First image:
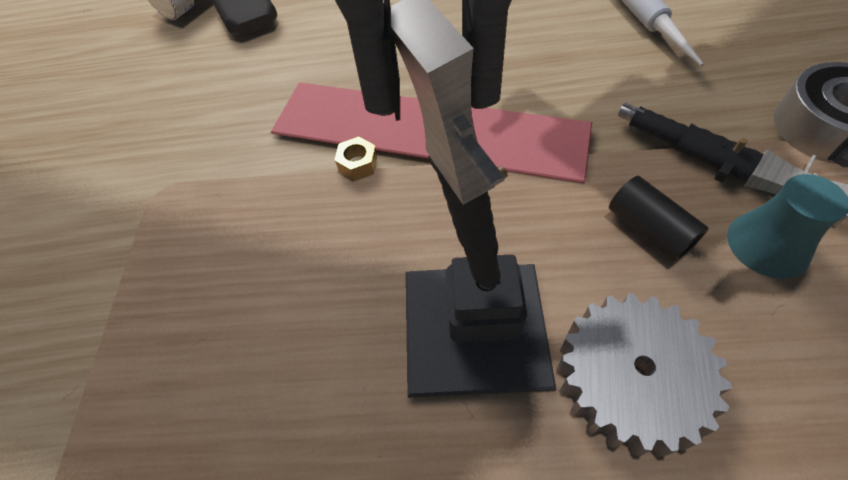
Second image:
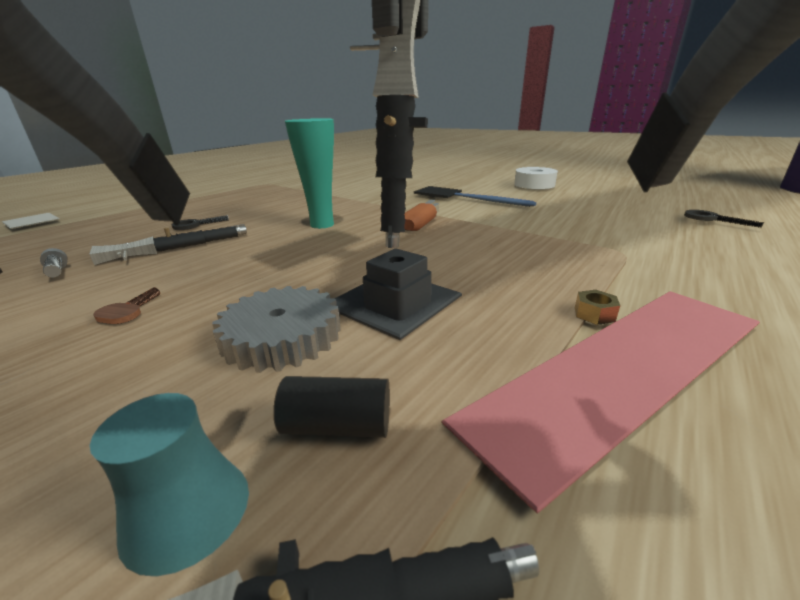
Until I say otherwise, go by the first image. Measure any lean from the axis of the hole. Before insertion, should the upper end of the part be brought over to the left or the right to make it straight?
right
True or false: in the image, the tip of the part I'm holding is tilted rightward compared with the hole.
True
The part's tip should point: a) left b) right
a
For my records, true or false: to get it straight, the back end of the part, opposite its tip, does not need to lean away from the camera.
False
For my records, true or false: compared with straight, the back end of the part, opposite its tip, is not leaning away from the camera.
True
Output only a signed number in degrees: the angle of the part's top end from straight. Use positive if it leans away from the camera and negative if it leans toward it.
-4.9
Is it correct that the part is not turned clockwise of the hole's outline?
Yes
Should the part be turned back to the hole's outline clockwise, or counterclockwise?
clockwise
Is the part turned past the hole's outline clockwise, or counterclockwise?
counterclockwise
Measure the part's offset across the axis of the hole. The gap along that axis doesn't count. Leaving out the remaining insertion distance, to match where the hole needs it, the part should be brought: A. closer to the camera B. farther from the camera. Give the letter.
B
